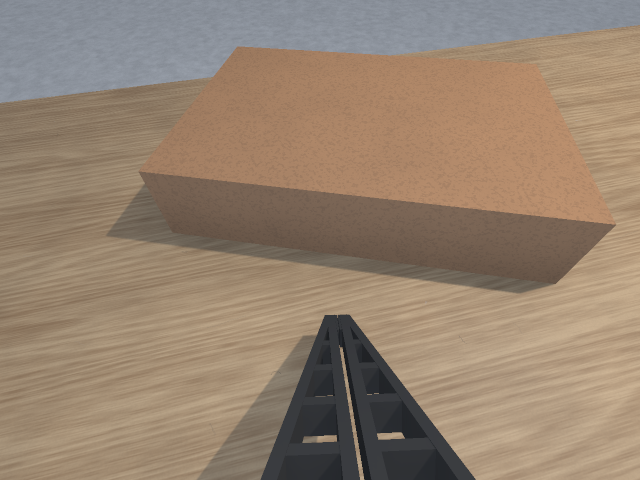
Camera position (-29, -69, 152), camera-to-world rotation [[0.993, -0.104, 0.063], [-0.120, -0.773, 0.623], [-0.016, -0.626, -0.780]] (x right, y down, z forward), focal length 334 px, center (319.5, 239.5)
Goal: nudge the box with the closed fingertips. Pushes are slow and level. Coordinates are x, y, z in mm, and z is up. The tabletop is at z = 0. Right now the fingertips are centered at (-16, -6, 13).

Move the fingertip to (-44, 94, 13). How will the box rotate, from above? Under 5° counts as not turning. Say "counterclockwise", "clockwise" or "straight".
clockwise

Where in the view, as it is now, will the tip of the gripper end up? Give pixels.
(267, 180)

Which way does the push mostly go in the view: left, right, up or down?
up

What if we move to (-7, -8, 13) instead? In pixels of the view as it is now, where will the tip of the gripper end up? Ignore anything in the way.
(357, 324)

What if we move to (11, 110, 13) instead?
(350, 156)

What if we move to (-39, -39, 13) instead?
(289, 412)

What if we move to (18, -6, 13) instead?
(410, 314)

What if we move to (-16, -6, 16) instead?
(337, 320)

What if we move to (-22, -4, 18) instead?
(321, 316)
